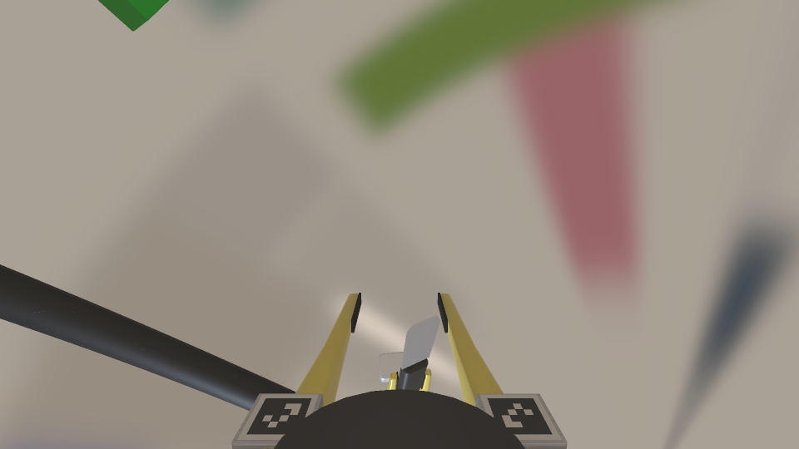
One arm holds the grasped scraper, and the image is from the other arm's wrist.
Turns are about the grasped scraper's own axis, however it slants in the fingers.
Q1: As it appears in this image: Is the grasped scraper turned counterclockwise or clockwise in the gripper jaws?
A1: Counterclockwise

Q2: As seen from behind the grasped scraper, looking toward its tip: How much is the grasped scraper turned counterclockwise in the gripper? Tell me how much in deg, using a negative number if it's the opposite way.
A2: -18

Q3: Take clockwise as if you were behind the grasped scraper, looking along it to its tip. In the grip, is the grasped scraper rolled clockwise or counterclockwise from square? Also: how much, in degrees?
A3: Clockwise, 18°
